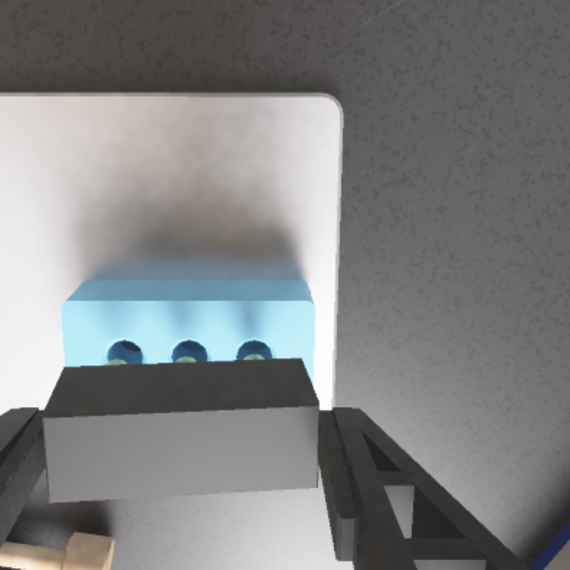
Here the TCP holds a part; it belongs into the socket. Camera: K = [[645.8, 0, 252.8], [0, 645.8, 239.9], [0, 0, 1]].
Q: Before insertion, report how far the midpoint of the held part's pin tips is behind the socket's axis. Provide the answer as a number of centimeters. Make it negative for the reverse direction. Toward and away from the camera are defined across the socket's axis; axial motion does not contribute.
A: -0.03
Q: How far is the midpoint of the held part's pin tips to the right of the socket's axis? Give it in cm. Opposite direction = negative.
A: -0.01
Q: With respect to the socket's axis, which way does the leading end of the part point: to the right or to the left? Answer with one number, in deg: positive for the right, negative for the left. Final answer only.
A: -5.3
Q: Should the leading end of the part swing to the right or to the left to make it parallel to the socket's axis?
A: Right
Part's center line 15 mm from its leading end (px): (185, 409)
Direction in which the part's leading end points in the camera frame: [-0.09, -0.23, 0.97]
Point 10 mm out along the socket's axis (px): (183, 382)
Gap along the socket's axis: 0.54 cm
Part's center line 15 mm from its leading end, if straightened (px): (176, 409)
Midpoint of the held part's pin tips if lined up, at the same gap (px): (186, 370)
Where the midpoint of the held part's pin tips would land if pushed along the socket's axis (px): (189, 357)
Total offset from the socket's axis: 0.03 cm
